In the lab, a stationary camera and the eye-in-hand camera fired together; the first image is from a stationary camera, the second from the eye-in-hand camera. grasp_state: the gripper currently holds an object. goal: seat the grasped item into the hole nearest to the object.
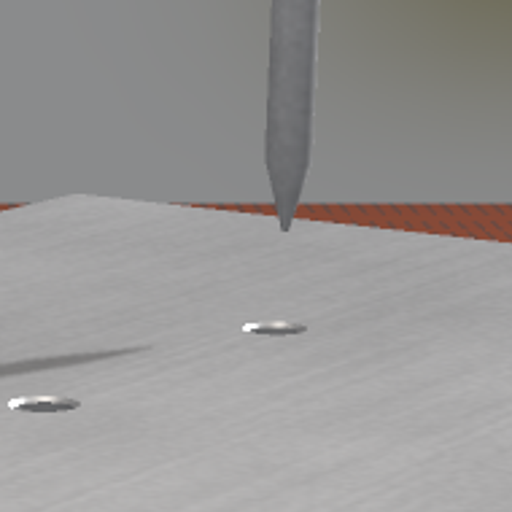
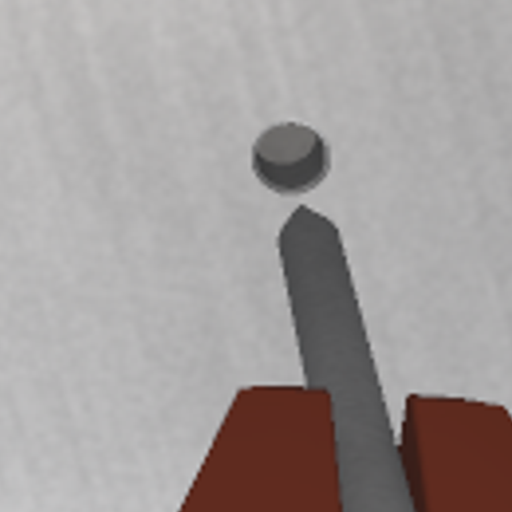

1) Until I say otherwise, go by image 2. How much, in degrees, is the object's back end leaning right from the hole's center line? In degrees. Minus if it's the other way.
-2
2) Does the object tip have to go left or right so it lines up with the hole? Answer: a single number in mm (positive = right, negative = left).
0
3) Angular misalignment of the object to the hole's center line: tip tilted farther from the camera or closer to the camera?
closer
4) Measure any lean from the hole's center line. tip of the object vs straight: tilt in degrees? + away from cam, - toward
-2°
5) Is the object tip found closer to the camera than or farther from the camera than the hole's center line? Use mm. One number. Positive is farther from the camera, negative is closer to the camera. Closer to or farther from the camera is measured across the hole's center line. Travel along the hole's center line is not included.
1
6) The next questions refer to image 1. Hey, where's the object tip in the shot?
[285, 230]
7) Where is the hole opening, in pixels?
[274, 328]
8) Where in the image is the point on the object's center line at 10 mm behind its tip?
[291, 88]
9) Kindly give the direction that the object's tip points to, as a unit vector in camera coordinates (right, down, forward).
[-0.06, 0.95, 0.31]
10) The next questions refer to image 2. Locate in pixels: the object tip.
[301, 209]
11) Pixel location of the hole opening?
[291, 157]
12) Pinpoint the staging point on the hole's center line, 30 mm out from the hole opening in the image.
[354, 349]
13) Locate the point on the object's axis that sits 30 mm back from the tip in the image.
[358, 448]
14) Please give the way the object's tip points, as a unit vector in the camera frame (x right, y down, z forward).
[0.11, -0.24, 0.96]
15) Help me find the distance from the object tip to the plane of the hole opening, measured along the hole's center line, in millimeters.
7 mm
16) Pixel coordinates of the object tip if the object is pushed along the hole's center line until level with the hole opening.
[289, 171]
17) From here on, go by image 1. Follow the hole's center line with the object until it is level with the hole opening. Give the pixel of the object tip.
[284, 327]
